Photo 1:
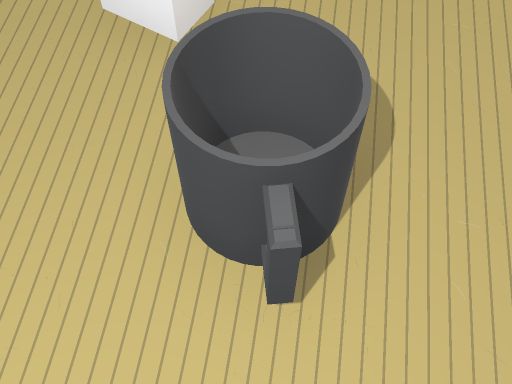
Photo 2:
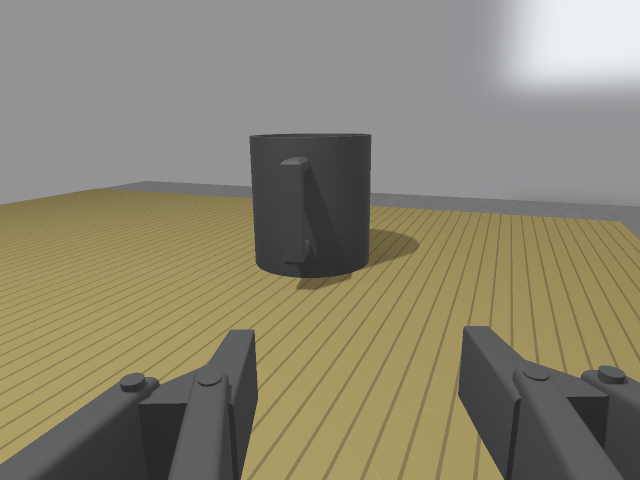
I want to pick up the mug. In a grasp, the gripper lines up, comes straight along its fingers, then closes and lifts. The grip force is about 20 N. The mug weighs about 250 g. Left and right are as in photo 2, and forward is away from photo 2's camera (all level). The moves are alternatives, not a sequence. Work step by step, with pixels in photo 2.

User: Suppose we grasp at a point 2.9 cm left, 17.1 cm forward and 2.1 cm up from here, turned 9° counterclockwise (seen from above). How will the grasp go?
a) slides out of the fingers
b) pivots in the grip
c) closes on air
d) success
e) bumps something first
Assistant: Open fingertips: (246, 191) and (332, 188)
Their height above the table: 6.1 cm
Way in: clear.
The fingers overlap it by 2.2 cm from their tips.
Width at the pads: 1.3 cm
Once gripped, the pads press on it head-on.
Weight: about 250 g
Center of mass: (310, 210)
The pads can hold that.
Answer: d

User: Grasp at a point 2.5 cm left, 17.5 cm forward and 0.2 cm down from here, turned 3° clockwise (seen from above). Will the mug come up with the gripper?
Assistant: Open fingertips: (255, 223) and (338, 222)
Their height above the table: 3.9 cm
Way in: clear.
The fingers overlap it by 2.5 cm from their tips.
Width at the pads: 1.2 cm
Once gripped, the pads press on it head-on.
Weight: about 250 g
Center of mass: (310, 210)
The pads can hold that.
Answer: Yes.

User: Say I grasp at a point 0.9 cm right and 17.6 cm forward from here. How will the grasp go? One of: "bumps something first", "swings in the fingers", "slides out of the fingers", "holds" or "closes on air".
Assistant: Open fingertips: (307, 220) and (391, 219)
Their height above the table: 4.1 cm
Way in: a finger hits the mug at (301, 212).
Answer: bumps something first

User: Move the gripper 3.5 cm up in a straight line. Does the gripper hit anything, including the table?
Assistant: Path of the gripper's tip: (358, 363) to (360, 236)
Height above the table: 4.1 cm to 7.5 cm
Nothing is in the way.
Answer: No
